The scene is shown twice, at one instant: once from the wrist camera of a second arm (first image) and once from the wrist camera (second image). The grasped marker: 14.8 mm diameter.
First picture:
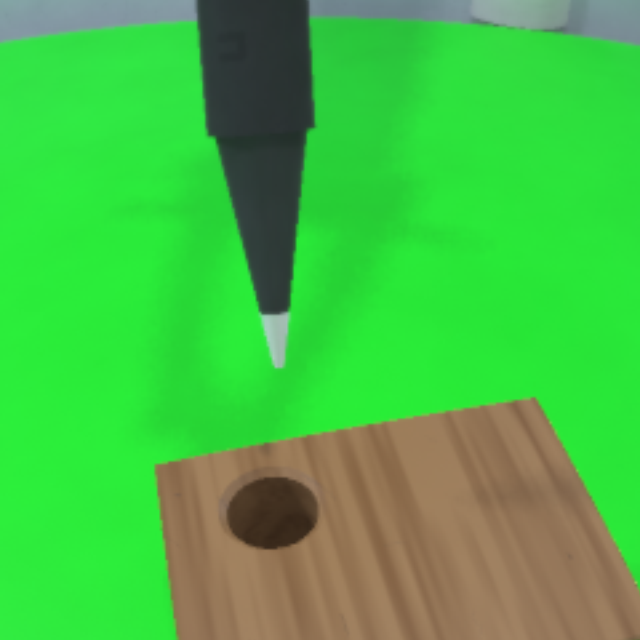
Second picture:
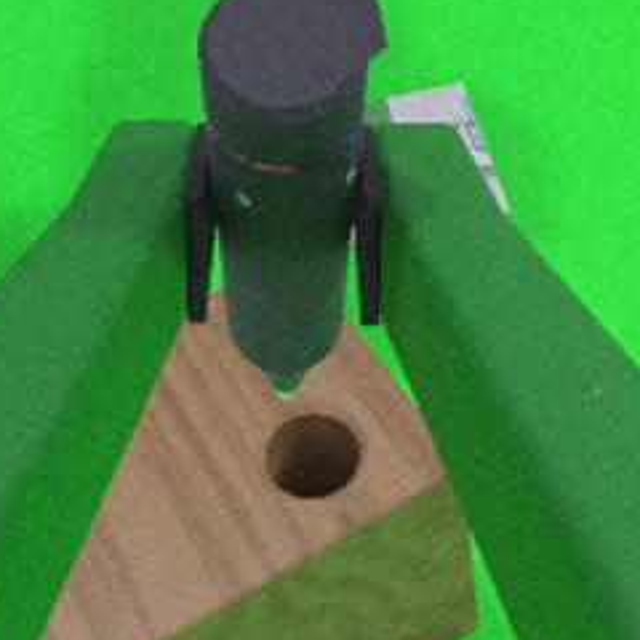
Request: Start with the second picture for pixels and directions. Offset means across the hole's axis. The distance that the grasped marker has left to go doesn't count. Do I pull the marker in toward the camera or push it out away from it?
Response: Push it out away from the camera, 7 mm.

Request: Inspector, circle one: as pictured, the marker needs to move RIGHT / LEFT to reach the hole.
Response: Right

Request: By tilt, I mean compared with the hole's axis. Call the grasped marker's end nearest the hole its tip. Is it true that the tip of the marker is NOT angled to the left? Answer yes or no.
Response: no

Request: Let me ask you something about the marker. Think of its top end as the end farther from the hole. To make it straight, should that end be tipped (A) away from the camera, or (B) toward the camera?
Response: A

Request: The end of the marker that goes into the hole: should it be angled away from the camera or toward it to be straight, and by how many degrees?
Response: Toward the camera, 20°
